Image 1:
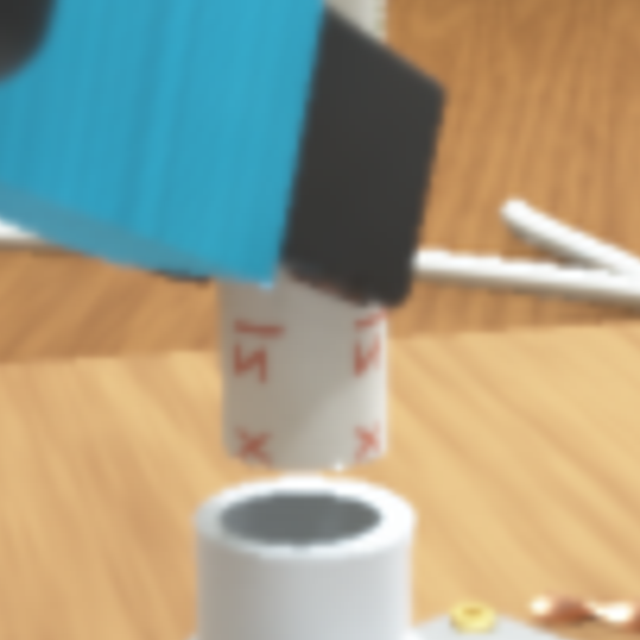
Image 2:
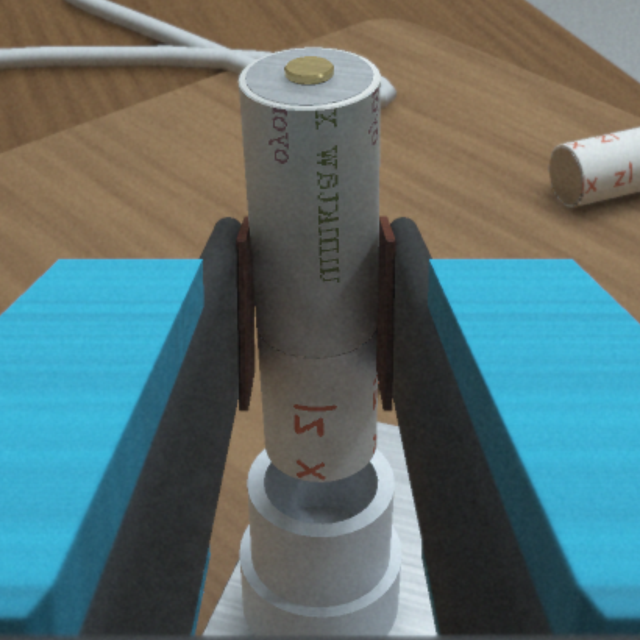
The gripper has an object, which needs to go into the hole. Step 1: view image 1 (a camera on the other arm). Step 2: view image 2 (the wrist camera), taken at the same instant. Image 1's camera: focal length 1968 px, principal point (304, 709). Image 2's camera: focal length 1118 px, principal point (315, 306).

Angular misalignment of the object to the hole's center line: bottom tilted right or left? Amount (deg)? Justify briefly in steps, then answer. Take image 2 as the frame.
Bottom at (321, 443)
50 mm back along its center line: (312, 176)
If it were straight, that would be at (322, 177)
The difference has a component of 9.5 px left
At about 7.34 px/mm, that's 9.5 / 7.34 = 1.3 mm
Its upper end leans asin(1.3 / 50) = 1° that way, so its bottom points right
Answer: right, 1 degree

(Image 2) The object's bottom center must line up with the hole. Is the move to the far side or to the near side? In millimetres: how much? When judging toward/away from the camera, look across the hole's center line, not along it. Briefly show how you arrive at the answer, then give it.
Image 2: bottom at (321, 443), hole at (320, 480)
Image 1: bottom at (305, 449), hole at (302, 516)
Let g be the gap along the axis, d the offset away from image 2's camera, and s the offset to the right in image 2
s ≈ 0.0 mm
In image 2 it looks 6.1 mm out along the axis: 0.7 g + 0.72 d = 6.1
In image 1 it looks 7.6 mm out along the axis: 0.94 g + 0.31 d - 0.17 s = 7.6
Solving: g = 7.8 mm, d = 0.9 mm
Answer: near side, 0.9 mm

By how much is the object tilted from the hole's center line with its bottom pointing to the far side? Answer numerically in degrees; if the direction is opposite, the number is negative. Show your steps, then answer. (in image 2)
If it were straight, the object would be seen about 46° from end-on
It's seen about 46° from end-on
Its upper end leans 46 - 46 = 0°
Answer: 0

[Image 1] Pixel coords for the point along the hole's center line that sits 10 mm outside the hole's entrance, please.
(302, 432)

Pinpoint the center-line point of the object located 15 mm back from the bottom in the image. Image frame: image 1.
(302, 317)

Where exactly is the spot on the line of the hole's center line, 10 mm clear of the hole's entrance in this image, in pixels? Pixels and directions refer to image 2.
(321, 437)

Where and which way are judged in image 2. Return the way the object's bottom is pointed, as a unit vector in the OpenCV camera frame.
[0.03, 0.80, 0.60]

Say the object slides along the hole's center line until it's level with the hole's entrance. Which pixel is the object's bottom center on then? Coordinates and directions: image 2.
(320, 477)

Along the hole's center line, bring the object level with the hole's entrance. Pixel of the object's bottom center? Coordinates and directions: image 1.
(305, 514)

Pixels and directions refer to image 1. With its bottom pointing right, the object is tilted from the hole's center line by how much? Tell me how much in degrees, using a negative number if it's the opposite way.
1
